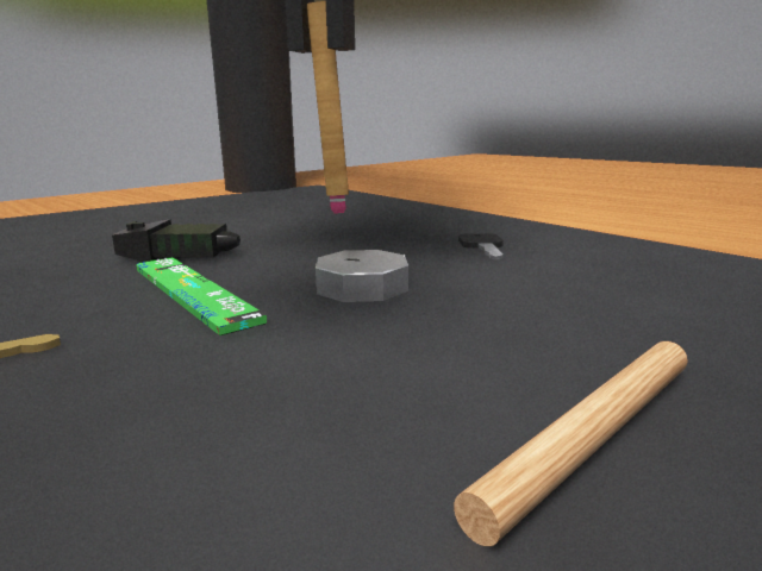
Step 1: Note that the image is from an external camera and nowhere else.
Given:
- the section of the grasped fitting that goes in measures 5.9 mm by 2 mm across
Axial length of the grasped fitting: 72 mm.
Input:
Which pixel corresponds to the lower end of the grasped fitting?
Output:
(339, 212)
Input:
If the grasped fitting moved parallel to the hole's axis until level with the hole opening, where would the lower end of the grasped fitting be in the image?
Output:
(341, 259)
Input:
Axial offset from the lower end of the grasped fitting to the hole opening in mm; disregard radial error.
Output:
18.4 mm
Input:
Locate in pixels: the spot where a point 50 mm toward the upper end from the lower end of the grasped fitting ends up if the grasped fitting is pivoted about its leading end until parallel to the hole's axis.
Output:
(334, 71)
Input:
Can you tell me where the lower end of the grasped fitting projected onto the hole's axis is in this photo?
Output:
(351, 212)
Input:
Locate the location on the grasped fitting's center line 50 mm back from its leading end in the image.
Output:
(325, 71)
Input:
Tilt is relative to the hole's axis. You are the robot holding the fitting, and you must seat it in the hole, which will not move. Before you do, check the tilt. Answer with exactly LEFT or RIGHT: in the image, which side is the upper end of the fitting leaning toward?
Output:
LEFT
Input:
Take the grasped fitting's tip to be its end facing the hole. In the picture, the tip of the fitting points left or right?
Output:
right
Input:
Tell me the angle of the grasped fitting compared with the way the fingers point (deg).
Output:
3.5 deg
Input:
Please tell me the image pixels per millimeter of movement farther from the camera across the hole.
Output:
0.7
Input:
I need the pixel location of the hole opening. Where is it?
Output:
(352, 259)
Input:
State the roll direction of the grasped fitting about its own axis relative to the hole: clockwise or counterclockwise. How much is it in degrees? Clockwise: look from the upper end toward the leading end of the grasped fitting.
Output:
Unclear from this view: somewhere between 1.0 deg clockwise and 35.0 deg counterclockwise. I'd look again from closer, or from another side.
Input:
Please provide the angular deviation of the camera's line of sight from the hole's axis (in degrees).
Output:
75.2 deg
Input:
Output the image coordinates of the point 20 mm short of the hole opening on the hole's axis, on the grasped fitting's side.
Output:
(351, 208)
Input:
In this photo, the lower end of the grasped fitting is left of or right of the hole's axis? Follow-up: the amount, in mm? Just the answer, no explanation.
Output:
left, 4.4 mm
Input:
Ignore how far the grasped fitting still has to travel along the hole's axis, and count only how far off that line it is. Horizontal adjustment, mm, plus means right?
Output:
4.4 mm
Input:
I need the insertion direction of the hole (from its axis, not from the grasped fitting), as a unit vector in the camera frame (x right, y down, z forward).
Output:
[0.01, 0.95, 0.30]
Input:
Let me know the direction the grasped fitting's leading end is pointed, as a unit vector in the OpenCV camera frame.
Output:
[0.07, 0.95, 0.30]
